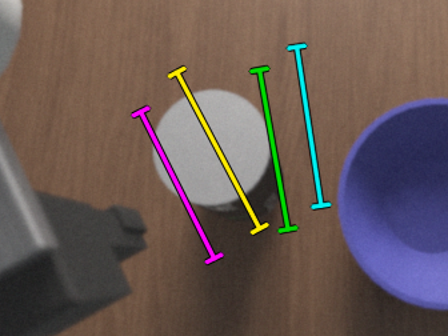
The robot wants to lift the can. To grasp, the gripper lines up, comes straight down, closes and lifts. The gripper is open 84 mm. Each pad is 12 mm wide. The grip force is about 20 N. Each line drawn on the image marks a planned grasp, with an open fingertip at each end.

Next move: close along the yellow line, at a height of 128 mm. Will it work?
Yes
